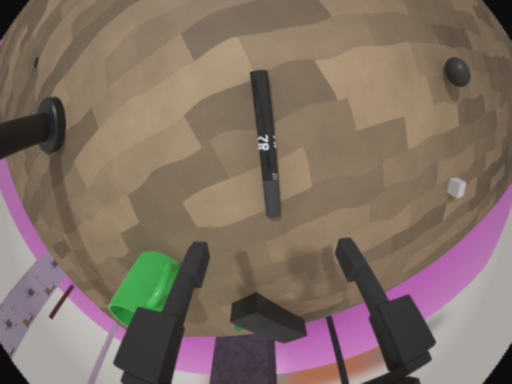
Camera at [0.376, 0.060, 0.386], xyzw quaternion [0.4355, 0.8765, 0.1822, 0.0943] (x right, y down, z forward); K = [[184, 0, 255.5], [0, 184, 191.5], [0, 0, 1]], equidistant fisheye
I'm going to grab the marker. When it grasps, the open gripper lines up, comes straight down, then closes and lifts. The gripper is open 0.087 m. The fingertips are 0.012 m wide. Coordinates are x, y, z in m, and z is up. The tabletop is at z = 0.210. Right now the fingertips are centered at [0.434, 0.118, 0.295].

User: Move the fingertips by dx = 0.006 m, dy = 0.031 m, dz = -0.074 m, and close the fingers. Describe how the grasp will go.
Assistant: A finger catches its edge, and pushes it aside.
